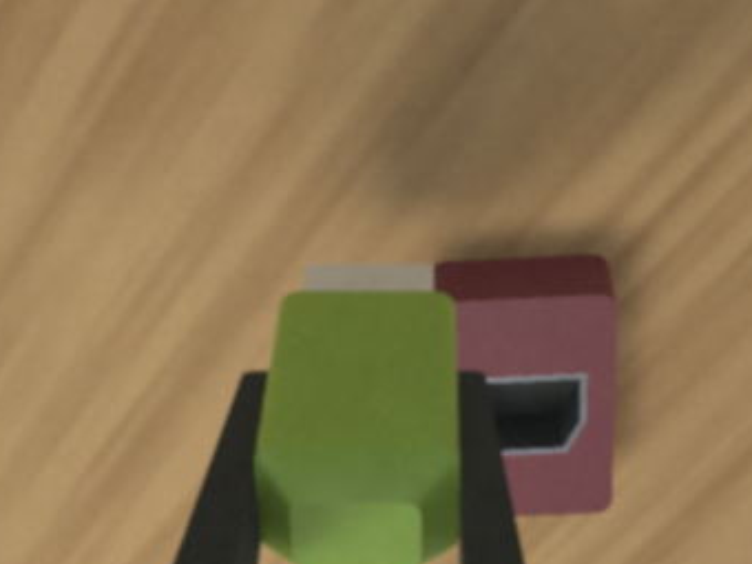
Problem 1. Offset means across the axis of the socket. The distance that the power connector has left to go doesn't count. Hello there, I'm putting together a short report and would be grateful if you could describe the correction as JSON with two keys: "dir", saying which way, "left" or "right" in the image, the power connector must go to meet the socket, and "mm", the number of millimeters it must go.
{"dir": "right", "mm": 22.8}

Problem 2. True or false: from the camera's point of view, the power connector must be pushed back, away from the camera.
True

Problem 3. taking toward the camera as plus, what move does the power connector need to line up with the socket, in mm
-28.9 mm

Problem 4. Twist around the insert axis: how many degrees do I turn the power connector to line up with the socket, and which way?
3°, counterclockwise
